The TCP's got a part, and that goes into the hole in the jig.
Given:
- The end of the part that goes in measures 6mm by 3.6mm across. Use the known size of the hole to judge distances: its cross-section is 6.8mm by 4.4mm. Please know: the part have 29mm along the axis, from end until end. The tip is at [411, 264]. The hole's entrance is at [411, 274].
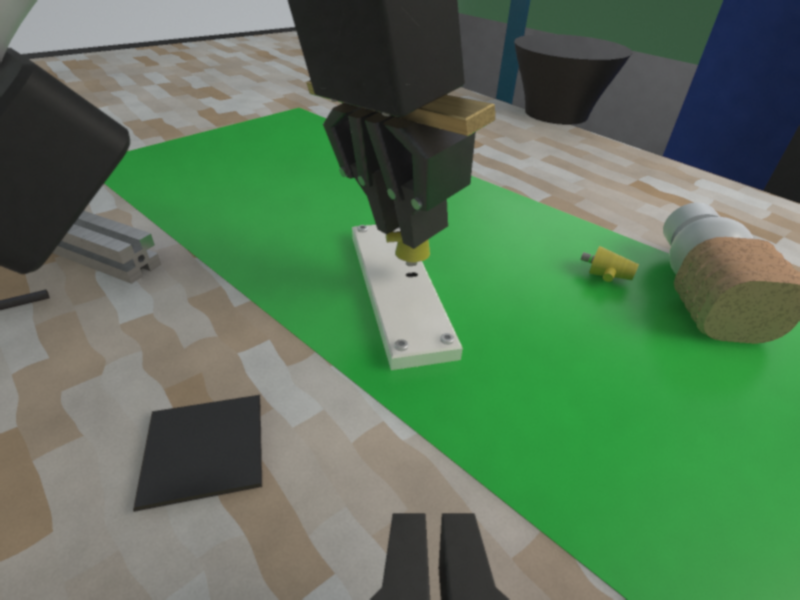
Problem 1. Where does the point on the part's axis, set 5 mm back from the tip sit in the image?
[412, 256]
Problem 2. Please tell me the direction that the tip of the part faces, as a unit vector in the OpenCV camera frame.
[-0.04, 0.76, 0.65]
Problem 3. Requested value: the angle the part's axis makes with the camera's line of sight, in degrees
54°
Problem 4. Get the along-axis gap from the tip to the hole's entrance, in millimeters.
9 mm
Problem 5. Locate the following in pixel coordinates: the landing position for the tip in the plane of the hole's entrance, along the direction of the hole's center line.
[410, 278]
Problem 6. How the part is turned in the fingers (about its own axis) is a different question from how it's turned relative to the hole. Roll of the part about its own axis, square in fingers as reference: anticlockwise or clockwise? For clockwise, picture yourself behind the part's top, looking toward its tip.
Clockwise
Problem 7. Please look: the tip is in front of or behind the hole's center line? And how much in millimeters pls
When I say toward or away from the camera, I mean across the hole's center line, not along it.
In front, 4 mm
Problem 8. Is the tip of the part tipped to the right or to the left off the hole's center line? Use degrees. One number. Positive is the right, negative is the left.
-1
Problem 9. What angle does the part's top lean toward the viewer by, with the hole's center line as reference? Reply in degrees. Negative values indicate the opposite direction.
+2
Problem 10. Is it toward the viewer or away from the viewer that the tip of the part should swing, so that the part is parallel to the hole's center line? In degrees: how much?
Toward, 2°
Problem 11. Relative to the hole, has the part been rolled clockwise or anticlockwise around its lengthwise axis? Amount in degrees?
Can't tell exactly from this view: probably between 10° clockwise and 25° anticlockwise. I'd look again from closer, or from another side.
